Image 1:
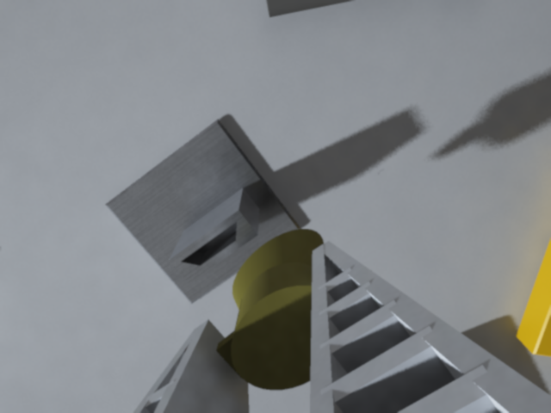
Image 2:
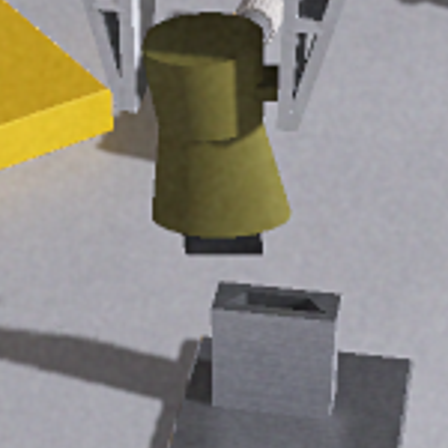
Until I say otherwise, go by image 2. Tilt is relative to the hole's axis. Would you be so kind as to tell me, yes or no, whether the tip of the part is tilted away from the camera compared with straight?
Yes
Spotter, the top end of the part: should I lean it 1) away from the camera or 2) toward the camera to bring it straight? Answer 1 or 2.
1
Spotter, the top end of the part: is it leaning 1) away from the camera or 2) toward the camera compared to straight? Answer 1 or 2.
2
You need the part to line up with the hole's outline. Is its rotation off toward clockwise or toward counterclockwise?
It's off toward counterclockwise.
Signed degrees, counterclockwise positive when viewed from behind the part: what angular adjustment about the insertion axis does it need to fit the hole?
-3
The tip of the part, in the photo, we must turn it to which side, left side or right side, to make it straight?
left
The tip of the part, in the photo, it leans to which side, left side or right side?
right
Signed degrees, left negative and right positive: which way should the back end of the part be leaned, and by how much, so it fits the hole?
+5°
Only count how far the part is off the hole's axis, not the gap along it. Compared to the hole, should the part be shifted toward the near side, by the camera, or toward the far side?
Toward the near side, 13.4 mm.
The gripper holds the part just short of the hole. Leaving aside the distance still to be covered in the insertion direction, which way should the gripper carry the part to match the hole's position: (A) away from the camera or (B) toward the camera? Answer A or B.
B
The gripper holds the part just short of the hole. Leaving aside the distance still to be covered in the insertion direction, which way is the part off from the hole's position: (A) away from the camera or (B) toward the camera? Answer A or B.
A
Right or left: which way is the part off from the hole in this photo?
It's off to the left.
